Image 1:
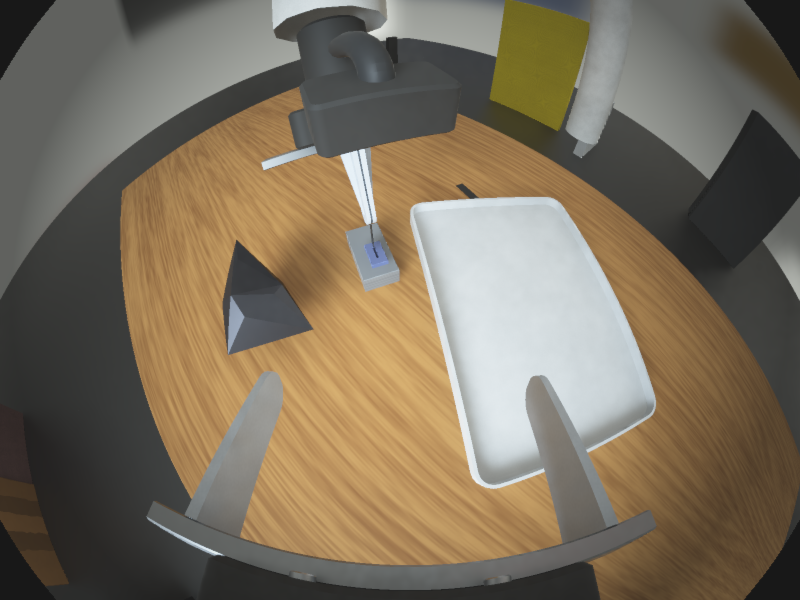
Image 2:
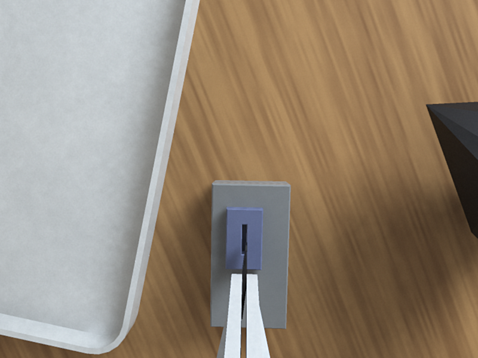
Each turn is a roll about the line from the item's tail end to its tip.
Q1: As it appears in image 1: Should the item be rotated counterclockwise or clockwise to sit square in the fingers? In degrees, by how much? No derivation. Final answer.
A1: Counterclockwise, 6°

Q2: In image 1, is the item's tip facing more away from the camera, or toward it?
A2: Away

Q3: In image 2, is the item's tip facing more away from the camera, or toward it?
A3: Away
